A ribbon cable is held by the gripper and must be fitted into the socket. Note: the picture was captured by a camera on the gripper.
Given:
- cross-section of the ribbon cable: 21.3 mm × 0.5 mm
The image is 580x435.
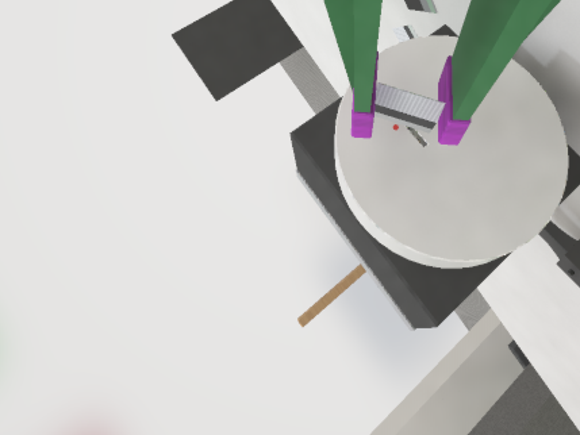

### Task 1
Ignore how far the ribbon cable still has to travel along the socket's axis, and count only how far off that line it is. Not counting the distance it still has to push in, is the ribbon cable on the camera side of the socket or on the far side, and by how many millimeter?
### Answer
On the camera side, 4.4 mm.
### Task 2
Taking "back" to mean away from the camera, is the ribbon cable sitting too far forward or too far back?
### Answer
too far forward
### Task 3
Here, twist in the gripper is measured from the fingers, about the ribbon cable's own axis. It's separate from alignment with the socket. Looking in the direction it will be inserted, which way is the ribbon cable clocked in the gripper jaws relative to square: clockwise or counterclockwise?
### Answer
Clockwise
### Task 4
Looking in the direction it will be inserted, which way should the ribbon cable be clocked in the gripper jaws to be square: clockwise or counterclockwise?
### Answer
Counterclockwise
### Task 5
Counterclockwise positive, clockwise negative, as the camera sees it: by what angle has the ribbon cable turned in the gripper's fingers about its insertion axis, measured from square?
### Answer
-12°
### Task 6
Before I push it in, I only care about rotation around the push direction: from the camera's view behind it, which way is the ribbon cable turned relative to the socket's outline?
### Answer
Counterclockwise
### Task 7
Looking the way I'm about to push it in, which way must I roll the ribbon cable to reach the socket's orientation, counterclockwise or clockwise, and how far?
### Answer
Clockwise, 35°.
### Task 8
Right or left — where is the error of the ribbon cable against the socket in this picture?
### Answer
Left
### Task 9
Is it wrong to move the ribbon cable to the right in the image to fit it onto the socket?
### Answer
No
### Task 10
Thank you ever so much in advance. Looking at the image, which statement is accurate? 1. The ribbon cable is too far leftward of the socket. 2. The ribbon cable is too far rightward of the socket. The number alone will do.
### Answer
1
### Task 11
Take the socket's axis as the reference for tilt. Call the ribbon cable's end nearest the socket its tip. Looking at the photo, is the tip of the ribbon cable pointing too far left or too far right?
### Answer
It's pointing too far left.
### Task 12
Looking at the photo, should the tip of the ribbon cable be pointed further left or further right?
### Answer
It should be pointed further right.
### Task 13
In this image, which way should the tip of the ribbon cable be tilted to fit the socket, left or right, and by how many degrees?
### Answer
Right, 3 degrees
